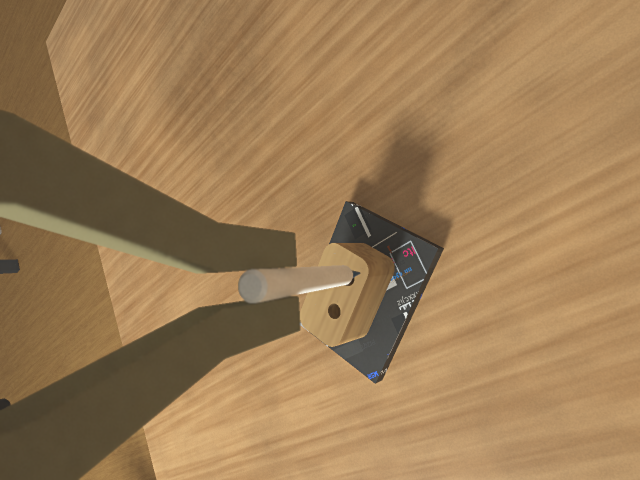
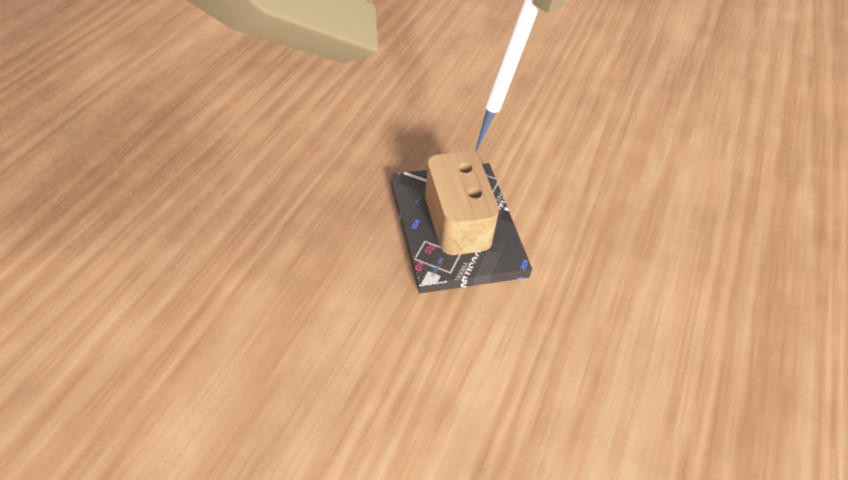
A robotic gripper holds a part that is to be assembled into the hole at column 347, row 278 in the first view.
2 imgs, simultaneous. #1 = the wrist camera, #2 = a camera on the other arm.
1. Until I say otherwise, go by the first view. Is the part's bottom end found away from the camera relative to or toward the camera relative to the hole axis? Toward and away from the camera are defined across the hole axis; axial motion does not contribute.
toward

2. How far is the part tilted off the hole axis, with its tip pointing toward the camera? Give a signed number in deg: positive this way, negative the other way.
-18.0

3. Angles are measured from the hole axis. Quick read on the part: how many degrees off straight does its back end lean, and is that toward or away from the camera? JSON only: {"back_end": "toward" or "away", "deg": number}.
{"back_end": "toward", "deg": 18.0}
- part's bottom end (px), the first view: (359, 273)
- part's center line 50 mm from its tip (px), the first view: (324, 277)
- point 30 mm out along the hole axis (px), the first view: (309, 283)
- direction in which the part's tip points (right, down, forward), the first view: [0.34, 0.04, 0.94]
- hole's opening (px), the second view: (465, 167)
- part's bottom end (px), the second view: (476, 151)
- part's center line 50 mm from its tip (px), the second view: (508, 64)
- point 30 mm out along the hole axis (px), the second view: (471, 123)
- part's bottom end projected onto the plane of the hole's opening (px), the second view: (474, 157)
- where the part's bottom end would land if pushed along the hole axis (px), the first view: (364, 272)

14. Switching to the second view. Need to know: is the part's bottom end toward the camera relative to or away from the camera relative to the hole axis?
away

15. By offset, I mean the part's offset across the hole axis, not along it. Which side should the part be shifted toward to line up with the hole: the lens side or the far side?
the lens side
